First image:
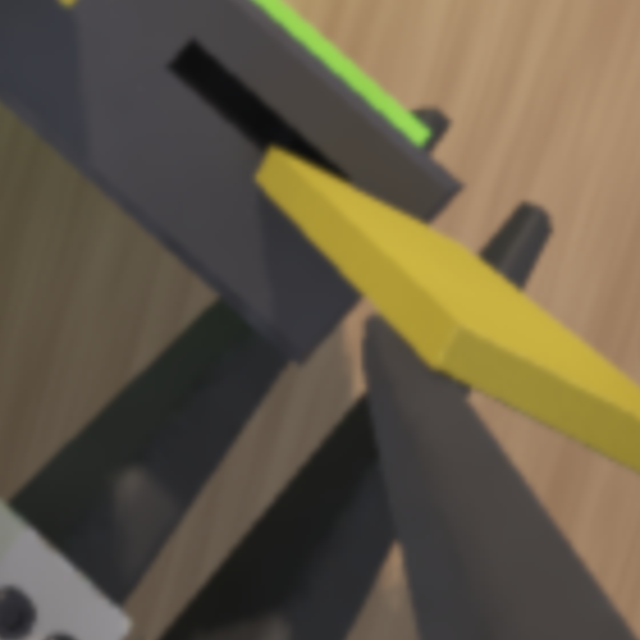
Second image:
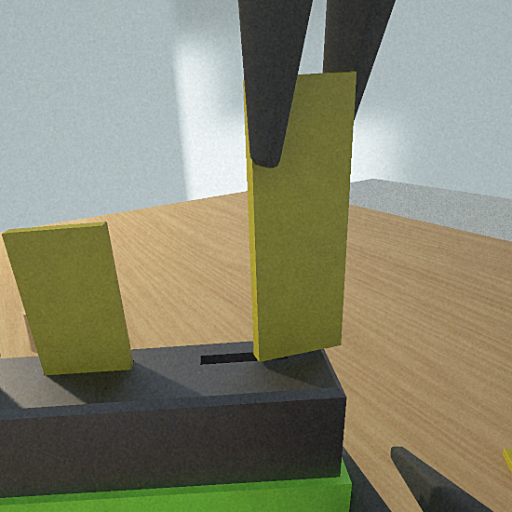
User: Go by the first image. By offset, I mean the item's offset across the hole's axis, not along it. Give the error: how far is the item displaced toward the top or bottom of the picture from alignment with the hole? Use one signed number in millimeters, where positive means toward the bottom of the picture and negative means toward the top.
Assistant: +9.1 mm
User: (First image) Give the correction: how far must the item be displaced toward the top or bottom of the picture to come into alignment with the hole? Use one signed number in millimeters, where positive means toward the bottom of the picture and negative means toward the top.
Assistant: -9.1 mm
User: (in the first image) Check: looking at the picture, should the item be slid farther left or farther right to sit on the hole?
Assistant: Farther left
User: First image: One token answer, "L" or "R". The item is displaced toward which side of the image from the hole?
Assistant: R
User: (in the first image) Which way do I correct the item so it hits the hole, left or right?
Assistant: left
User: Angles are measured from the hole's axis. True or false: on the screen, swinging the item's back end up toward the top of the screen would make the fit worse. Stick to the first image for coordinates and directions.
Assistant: True
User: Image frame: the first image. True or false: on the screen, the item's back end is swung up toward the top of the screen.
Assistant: True
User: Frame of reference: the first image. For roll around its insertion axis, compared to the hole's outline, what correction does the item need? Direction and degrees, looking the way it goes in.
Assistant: Clockwise 14.4°
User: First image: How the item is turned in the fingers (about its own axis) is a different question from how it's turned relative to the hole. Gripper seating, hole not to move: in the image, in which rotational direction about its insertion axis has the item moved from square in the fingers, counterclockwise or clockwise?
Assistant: Clockwise
